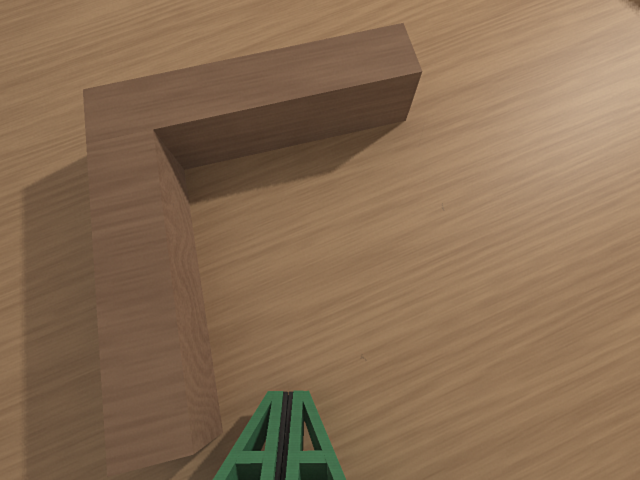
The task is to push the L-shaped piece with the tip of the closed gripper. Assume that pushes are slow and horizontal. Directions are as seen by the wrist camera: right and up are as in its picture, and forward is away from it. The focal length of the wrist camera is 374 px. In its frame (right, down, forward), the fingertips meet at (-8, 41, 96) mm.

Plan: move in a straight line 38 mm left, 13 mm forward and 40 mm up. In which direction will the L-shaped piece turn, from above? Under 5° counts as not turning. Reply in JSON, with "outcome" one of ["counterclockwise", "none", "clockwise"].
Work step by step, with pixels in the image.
The push goes from (289, 400) to (163, 246).
In the image, it goes mostly up.
The center of mass is at (215, 183). Projected to the push's height, it's at (221, 194).
The push's line passes left of the center of mass.
Pushing up, left of the center of mass, turns it clockwise.
Answer: {"outcome": "clockwise"}
